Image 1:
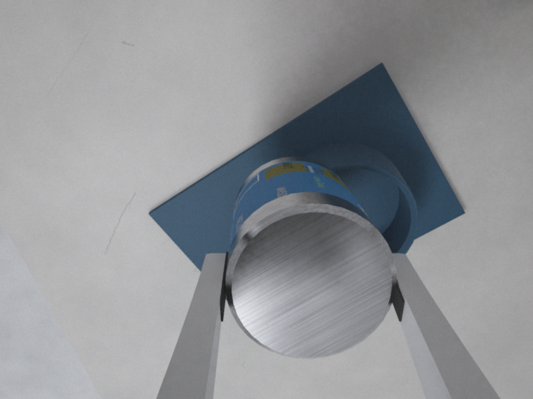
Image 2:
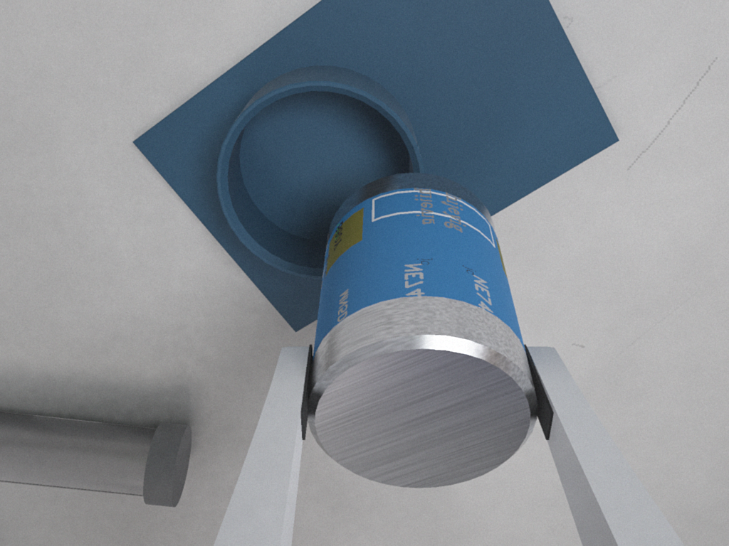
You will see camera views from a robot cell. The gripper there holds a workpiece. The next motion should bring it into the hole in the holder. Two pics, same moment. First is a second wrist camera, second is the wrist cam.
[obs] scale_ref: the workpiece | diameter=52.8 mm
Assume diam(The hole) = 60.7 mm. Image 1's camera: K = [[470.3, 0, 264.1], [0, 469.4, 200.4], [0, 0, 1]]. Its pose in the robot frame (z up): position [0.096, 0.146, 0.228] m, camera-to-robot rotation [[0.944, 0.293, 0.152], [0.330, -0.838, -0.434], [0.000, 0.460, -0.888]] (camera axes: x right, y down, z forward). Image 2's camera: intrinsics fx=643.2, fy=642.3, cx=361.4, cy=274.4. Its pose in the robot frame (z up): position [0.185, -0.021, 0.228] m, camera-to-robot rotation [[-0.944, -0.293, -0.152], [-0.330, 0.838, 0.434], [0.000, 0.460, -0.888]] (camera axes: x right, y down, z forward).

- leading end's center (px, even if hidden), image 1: x=292, y=213
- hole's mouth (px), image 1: x=349, y=227
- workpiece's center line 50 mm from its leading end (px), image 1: x=304, y=258
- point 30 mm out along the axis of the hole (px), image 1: x=360, y=263
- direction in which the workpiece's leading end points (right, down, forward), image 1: [-0.03, -0.29, 0.96]
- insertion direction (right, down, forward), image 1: [0.00, -0.46, 0.89]
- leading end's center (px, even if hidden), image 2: x=410, y=243
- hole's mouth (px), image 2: x=320, y=187
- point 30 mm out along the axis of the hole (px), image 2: x=314, y=223
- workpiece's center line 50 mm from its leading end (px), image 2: x=417, y=355
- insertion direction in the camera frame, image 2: [0.00, -0.46, 0.89]
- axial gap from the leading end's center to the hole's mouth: 11.7 mm
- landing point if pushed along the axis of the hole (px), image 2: x=408, y=228
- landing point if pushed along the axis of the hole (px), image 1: x=291, y=201

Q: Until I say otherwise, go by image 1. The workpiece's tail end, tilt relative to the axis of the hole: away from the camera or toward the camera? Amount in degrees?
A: toward, 10 degrees

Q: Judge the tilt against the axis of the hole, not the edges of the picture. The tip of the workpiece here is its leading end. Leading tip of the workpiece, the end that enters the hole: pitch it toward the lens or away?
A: Toward the lens

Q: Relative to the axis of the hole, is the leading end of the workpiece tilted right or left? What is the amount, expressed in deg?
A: left, 4 degrees

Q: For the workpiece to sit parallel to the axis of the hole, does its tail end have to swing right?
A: no

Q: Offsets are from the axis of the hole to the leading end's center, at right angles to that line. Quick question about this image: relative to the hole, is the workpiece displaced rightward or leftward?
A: It's displaced leftward.

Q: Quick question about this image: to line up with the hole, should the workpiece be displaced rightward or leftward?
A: It should be displaced rightward.

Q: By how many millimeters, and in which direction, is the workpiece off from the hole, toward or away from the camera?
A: 20.8 mm toward the camera

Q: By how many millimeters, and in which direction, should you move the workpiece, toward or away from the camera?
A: 20.8 mm away from the camera

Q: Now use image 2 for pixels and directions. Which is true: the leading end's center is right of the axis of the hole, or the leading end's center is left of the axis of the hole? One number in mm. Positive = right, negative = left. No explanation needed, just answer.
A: +28.6
